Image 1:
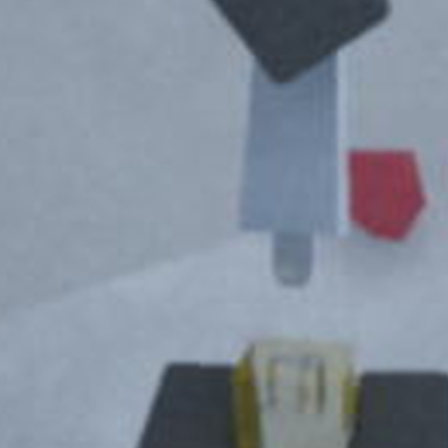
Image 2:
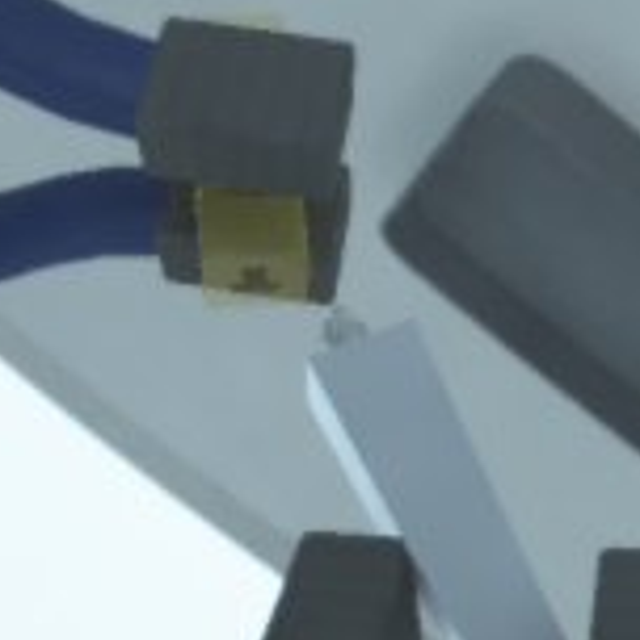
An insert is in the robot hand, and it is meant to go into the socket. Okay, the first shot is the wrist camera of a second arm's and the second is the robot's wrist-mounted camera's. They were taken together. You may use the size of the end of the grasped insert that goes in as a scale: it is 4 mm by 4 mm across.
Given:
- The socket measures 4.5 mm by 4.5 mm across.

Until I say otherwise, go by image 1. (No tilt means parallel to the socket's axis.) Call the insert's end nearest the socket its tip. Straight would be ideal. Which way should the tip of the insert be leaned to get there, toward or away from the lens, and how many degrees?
Away from the lens, 16°
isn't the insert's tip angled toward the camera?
yes
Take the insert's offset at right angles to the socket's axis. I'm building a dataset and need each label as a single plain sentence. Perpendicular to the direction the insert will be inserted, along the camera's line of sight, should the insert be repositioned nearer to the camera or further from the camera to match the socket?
It should be repositioned nearer to the camera.
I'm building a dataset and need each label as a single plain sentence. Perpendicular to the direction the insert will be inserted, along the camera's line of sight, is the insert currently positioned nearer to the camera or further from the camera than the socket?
It is positioned further from the camera.
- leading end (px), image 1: (294,286)
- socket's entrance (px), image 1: (296,358)
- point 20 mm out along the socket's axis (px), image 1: (293,140)
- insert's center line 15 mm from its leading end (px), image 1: (298,127)
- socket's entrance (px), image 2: (255,280)
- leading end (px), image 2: (336,312)
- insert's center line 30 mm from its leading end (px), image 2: (491,615)
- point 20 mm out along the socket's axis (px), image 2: (280,490)
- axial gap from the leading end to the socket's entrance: 4.5 mm
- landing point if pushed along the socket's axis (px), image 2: (330,268)
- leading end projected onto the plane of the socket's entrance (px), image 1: (294,331)
